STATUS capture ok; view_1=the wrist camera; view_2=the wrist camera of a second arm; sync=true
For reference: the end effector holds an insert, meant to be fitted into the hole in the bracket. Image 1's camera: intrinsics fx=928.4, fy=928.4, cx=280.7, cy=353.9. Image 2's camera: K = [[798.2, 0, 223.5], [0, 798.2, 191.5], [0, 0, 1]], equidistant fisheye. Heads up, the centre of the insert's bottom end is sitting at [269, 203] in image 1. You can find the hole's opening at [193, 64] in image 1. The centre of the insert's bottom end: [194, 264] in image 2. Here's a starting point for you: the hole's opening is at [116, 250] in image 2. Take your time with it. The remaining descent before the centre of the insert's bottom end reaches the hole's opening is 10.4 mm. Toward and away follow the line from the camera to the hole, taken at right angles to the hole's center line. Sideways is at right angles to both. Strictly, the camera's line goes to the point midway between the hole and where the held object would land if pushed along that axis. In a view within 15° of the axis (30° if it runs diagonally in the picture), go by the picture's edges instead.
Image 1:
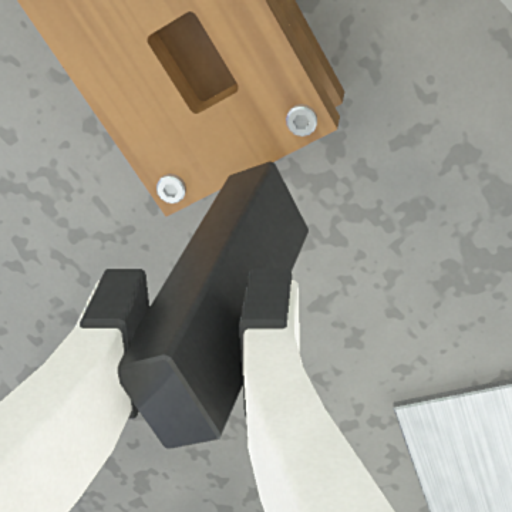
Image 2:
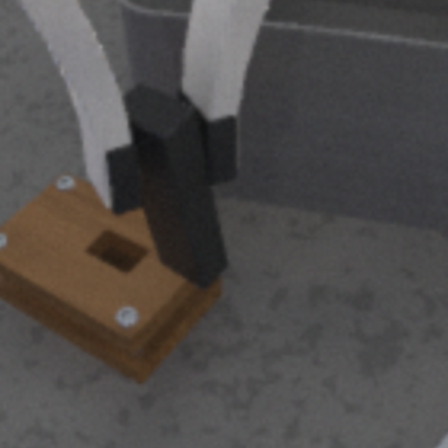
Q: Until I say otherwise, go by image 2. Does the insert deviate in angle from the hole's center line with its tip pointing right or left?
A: right
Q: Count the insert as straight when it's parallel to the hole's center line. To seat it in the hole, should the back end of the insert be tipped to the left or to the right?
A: right
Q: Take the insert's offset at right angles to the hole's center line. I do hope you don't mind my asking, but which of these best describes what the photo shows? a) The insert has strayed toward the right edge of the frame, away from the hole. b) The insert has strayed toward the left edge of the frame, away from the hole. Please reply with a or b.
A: a
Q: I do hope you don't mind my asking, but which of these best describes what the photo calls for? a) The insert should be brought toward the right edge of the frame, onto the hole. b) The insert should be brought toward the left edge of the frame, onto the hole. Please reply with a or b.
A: b
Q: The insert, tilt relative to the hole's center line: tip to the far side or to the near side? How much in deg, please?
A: 7° to the far side
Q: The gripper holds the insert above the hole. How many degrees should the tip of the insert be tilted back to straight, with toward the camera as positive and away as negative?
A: +7°
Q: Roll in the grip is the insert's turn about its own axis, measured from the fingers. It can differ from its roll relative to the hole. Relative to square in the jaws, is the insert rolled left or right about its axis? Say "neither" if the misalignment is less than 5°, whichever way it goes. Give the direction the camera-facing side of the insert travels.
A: right
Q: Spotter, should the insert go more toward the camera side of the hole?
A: No
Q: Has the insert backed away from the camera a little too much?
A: No
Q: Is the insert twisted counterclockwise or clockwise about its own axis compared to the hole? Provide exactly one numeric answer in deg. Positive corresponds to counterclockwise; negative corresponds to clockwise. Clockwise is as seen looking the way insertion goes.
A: -5
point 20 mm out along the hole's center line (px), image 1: [172, 96]
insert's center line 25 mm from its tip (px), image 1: [235, 269]
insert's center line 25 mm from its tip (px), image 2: [180, 212]
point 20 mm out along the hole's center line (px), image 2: [107, 205]
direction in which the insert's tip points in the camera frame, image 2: [0.13, 0.63, 0.77]
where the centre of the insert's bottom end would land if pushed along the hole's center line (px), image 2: [197, 287]
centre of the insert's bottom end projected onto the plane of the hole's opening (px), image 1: [275, 183]
